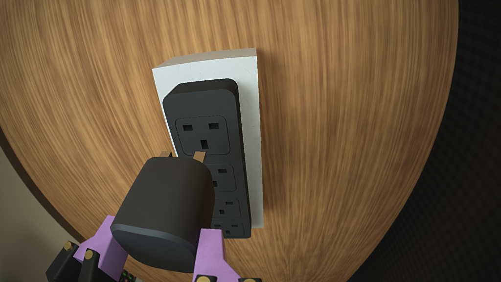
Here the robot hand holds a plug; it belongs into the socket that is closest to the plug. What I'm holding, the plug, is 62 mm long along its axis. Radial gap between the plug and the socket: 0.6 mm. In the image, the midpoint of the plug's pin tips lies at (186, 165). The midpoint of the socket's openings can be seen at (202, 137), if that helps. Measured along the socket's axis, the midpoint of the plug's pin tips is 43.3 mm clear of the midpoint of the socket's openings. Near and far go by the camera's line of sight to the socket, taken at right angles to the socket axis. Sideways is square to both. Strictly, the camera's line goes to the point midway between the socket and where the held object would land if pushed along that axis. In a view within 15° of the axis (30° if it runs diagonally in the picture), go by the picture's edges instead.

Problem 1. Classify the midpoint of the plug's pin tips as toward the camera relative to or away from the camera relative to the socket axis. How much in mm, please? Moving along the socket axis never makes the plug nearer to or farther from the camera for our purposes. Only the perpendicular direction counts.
5.9 mm toward
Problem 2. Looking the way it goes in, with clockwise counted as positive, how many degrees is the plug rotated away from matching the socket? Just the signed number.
+4
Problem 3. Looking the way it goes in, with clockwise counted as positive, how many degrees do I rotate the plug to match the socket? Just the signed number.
-4
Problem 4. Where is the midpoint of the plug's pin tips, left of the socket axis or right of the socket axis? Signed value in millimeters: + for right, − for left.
-3.5
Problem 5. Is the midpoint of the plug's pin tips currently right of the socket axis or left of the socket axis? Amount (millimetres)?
3.5 mm left
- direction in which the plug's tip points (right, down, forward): [0.00, -0.54, 0.84]
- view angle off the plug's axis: 44°
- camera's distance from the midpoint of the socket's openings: 16.5 cm
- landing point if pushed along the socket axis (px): (201, 130)
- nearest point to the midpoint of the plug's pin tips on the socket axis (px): (189, 173)
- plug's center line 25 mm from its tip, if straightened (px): (175, 195)
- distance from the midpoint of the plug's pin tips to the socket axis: 6.8 mm
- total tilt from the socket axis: 2°
